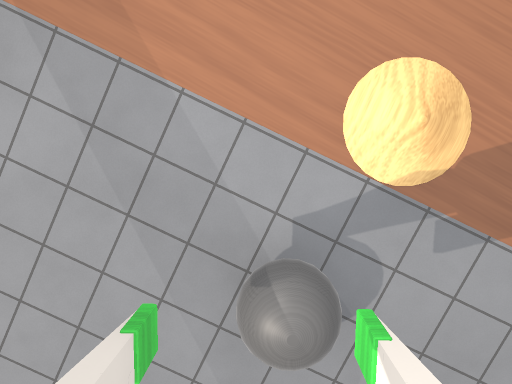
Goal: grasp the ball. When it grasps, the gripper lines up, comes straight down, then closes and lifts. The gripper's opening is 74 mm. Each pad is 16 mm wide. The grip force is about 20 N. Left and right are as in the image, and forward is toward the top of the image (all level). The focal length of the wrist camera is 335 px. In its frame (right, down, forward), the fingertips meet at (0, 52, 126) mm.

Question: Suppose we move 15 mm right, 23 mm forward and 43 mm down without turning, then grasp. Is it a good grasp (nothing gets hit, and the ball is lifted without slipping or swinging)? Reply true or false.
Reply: false

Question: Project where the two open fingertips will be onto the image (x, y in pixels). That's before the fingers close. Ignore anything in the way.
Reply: (213, 239) and (363, 243)

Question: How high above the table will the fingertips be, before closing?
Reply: 34 mm

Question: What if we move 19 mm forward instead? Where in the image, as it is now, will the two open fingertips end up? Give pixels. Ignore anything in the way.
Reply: (156, 277) and (356, 281)
